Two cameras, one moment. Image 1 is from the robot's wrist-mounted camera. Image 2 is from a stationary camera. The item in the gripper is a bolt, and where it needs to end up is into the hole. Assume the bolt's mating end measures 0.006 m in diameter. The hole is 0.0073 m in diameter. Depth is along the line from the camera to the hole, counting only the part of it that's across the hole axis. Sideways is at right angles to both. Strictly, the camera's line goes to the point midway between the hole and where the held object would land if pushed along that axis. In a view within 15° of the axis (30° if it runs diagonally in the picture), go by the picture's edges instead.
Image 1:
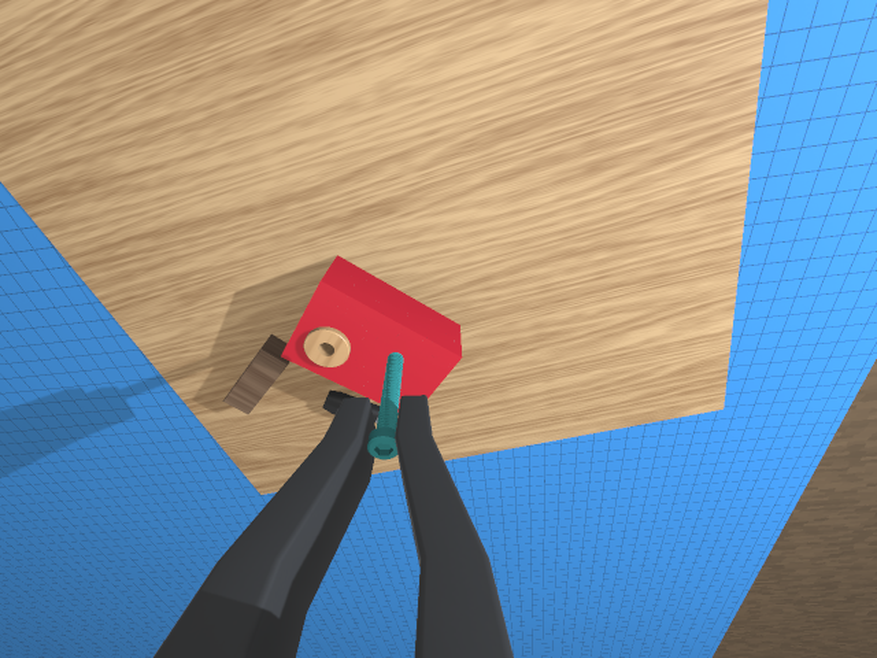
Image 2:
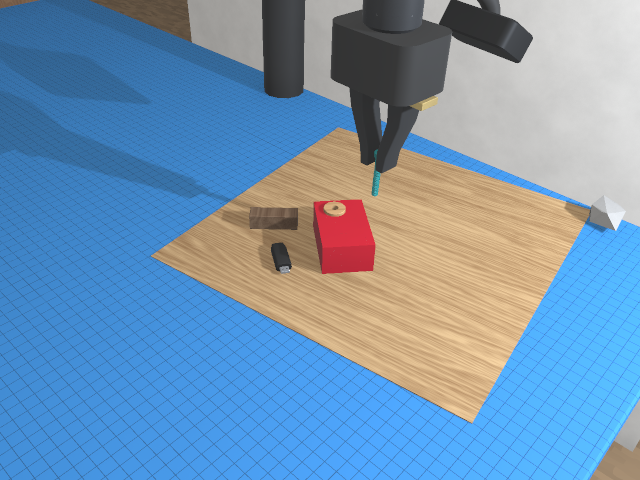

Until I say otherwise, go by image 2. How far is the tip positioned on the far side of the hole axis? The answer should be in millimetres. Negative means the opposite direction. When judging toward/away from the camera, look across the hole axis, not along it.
-14.8

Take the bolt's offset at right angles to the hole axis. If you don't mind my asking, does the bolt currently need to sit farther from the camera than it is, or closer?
farther
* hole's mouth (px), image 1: [326, 349]
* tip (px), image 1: [395, 358]
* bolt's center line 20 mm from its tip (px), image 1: [390, 394]
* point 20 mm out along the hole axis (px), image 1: [313, 377]
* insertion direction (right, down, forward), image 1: [0.02, -0.52, 0.85]
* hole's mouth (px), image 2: [334, 207]
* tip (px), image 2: [374, 194]
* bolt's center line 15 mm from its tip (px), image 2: [376, 180]
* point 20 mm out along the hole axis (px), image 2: [335, 189]
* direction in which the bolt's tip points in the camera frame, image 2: [-0.05, 0.78, 0.62]
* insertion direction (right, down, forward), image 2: [-0.02, 0.80, 0.60]
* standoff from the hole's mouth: 26.7 mm
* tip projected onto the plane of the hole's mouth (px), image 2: [372, 219]
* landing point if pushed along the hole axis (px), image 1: [402, 321]
